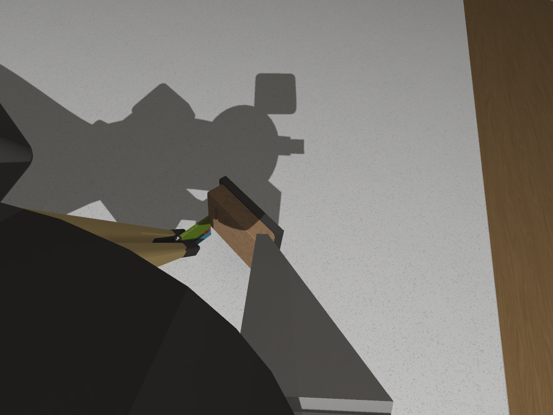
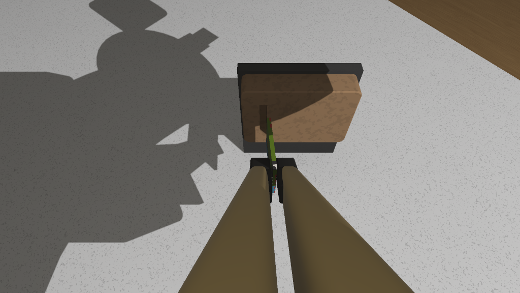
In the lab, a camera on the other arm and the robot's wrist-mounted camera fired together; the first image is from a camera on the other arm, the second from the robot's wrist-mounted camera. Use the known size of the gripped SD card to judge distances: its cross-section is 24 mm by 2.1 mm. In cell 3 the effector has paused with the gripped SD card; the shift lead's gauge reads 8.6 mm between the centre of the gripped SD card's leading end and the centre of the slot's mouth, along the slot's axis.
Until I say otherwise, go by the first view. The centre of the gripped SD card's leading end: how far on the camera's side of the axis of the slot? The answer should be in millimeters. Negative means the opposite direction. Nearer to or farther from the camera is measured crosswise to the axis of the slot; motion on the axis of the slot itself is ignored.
+1.9

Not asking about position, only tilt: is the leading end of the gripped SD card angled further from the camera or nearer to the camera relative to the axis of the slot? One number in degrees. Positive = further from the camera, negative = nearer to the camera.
+3

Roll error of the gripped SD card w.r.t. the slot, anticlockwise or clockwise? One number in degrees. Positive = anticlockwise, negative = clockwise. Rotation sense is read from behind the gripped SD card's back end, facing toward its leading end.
0

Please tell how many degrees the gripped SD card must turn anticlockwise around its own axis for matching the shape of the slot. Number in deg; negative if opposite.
0

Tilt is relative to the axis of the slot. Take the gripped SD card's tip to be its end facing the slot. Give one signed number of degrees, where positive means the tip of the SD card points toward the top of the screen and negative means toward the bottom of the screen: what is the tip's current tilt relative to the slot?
3

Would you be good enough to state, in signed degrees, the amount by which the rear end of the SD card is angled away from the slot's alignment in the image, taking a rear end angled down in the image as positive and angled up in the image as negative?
+3°
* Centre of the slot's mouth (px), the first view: (216, 218)
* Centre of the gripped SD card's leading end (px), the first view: (209, 225)
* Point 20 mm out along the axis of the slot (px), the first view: (195, 230)
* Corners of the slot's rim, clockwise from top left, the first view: (214, 206), (217, 209), (218, 229), (215, 225)
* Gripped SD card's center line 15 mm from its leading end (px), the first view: (194, 235)
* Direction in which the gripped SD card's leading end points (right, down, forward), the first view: [0.69, -0.52, 0.51]
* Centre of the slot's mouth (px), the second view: (263, 120)
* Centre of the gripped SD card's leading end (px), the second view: (268, 131)
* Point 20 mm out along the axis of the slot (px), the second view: (263, 149)
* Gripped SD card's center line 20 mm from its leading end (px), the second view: (271, 161)
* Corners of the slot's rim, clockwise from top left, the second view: (259, 105), (267, 105), (266, 134), (259, 134)
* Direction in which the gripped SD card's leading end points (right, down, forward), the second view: [-0.07, -0.81, 0.59]
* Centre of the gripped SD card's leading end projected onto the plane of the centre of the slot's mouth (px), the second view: (267, 120)
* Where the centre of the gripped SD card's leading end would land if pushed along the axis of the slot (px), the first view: (218, 219)

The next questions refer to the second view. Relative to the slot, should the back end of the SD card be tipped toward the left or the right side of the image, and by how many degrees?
Toward the left side, 4 degrees

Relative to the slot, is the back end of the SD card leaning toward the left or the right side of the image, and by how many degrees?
Toward the right side, 4 degrees
